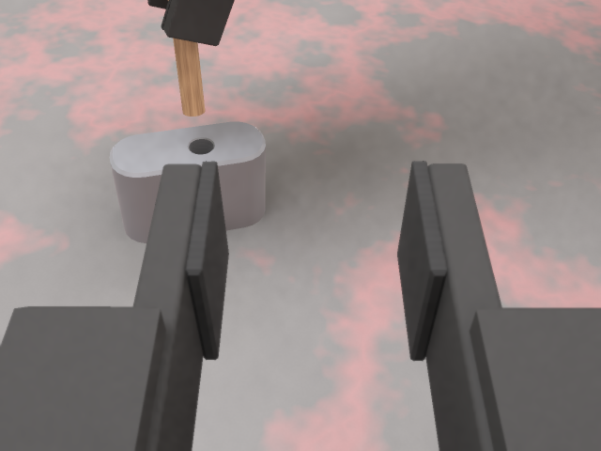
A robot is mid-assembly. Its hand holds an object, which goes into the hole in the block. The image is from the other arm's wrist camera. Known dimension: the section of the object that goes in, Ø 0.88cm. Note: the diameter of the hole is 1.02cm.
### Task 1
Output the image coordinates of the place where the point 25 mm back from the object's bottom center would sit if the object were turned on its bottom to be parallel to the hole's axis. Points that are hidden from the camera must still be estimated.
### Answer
(189, 54)
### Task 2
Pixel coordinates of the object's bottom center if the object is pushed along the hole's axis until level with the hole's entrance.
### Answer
(196, 146)
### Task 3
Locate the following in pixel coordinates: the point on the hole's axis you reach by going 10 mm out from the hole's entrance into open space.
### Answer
(199, 126)
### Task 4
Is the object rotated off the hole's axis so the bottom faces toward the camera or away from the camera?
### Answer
Toward
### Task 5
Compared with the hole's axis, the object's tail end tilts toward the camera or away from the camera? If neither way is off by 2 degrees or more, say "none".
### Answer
Away
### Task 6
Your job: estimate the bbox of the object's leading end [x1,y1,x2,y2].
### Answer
[182, 106, 205, 116]
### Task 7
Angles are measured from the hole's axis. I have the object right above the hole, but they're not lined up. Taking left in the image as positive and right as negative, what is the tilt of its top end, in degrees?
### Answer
2°
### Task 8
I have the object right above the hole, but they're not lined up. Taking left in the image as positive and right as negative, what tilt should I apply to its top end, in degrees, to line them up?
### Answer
-2°
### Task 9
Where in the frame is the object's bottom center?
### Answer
(193, 111)
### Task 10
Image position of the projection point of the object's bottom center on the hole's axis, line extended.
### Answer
(198, 110)
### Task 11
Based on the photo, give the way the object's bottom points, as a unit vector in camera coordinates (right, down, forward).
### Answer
[0.02, 0.81, 0.59]
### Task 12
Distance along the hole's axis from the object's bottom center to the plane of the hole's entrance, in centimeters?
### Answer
1.75 cm
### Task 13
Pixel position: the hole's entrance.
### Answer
(201, 145)
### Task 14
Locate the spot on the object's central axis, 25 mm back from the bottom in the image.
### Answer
(186, 49)
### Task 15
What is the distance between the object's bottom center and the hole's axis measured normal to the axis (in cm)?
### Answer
0.18 cm
